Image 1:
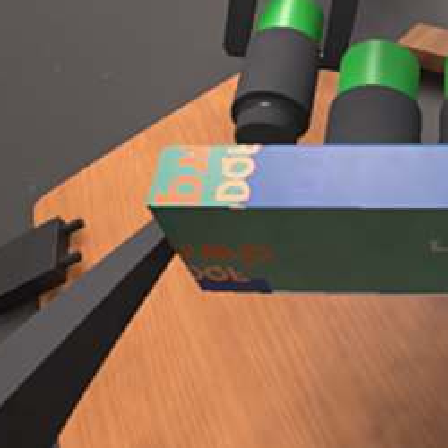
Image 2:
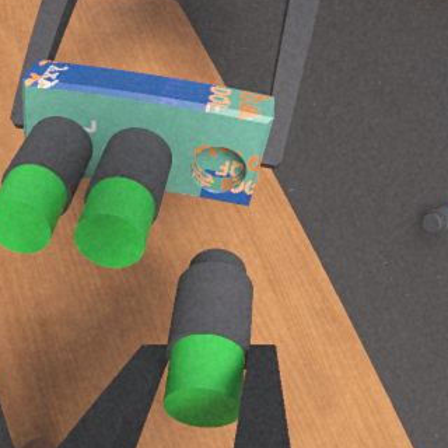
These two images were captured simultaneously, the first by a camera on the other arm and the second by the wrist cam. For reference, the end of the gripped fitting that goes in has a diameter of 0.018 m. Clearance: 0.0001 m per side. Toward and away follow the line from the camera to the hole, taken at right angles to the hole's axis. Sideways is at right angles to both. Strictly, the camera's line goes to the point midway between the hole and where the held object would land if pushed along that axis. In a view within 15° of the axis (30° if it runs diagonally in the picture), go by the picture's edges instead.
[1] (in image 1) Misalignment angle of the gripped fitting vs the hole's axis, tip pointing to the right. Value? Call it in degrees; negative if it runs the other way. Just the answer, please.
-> 0

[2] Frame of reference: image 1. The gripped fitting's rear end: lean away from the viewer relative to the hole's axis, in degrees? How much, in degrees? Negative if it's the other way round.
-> 0

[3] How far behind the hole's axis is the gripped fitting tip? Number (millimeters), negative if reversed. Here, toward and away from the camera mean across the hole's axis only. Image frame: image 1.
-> 16.3

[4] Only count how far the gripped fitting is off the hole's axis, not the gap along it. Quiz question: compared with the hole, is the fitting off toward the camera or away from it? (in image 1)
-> Away from it

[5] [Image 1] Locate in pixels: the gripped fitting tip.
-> (264, 142)

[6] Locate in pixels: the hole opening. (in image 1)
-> (250, 203)

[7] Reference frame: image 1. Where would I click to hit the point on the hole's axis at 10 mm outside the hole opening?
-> (257, 168)

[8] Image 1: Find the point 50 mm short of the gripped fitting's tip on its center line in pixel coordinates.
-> (292, 19)

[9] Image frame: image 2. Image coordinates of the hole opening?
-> (218, 170)

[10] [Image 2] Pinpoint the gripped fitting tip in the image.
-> (217, 268)

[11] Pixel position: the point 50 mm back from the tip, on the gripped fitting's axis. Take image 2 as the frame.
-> (202, 406)

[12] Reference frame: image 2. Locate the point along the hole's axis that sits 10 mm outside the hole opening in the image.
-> (215, 188)

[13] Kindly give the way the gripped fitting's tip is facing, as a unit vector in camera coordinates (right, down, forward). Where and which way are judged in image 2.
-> [0.01, -0.77, 0.64]

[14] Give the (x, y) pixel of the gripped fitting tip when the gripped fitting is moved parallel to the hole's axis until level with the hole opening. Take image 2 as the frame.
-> (225, 208)

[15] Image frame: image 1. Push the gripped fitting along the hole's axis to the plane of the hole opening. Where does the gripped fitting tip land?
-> (246, 237)
